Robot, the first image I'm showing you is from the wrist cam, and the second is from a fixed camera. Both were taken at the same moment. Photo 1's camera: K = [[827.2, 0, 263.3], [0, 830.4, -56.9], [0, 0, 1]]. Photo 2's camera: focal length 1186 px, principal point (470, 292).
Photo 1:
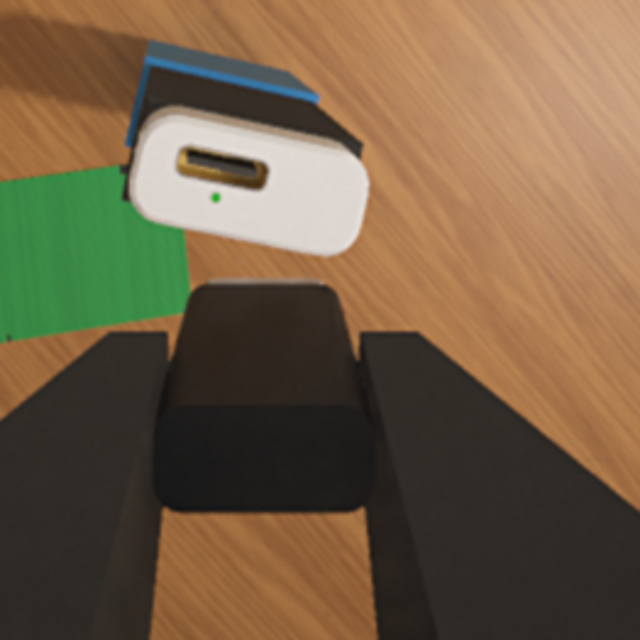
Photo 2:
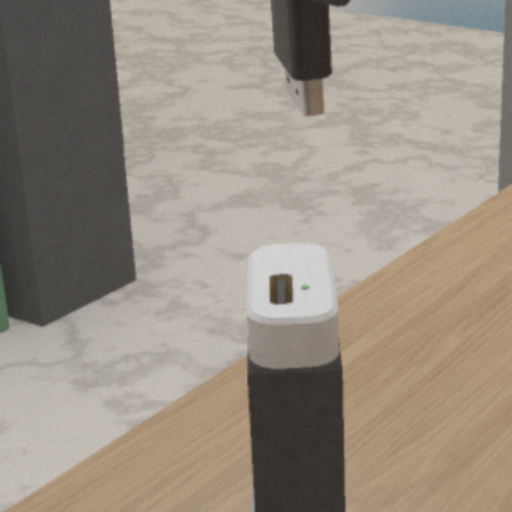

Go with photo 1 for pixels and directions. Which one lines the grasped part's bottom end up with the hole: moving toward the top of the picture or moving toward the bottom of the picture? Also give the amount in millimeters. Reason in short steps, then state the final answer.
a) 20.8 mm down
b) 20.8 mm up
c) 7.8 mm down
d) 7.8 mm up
Tip at (263, 297), hole at (222, 168)
Gap along the axis ≈ 43.6 mm
Pushed straight in, it lands at (236, 209)
Its miss has a component of 41.3 px toward the bottom of the picture
Scale that way ≈ 5.32 px/mm
Offset = 41.3 / 5.32 = 7.8 mm
So: d

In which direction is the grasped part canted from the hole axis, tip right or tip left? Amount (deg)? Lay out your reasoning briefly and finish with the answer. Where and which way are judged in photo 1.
Tip at (263, 297)
30 mm back along its center line: (263, 392)
If it were straight, that would be at (298, 409)
The difference has a component of 34.7 px left
At about 9.69 px/mm, that's 34.7 / 9.69 = 3.6 mm
Its tail end leans asin(3.6 / 30) = 7° that way, so its tip points right
So: Right, 7°

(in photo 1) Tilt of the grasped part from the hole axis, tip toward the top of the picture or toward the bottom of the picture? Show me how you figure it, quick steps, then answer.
Tip at (263, 297)
30 mm back along its center line: (263, 392)
If it were straight, that would be at (298, 409)
The difference has a component of 17.6 px toward the top of the picture
At about 10.02 px/mm, that's 17.6 / 10.02 = 1.8 mm
Its tail end leans asin(1.8 / 30) = 3° that way, so its tip points toward the bottom of the picture
So: Down

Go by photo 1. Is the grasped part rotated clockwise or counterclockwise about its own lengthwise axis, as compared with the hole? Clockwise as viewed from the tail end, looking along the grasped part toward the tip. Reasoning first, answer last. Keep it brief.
Across its tip, its midline runs from (202, 297) to (325, 297)
Matched to the hole, that would run from (204, 282) to (323, 311)
So it's rolled about 13° counterclockwise
So: Counterclockwise

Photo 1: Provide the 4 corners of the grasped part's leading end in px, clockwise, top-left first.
(202, 278), (325, 278), (325, 316), (202, 316)

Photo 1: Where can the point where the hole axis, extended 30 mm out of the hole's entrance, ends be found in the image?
(236, 212)

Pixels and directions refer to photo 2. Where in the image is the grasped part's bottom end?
(305, 101)

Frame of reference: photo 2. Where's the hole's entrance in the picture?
(281, 288)

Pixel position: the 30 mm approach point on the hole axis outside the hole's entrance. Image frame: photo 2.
(276, 166)

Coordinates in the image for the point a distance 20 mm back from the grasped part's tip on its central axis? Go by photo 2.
(299, 14)

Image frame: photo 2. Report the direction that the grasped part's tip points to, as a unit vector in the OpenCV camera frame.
[-0.02, 0.85, 0.53]

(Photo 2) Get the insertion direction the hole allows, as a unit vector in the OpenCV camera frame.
[-0.03, 0.91, 0.41]

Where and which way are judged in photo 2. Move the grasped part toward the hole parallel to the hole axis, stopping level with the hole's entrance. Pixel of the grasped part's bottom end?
(310, 280)

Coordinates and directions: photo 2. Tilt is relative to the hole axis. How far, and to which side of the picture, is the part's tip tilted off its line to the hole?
2° to the right
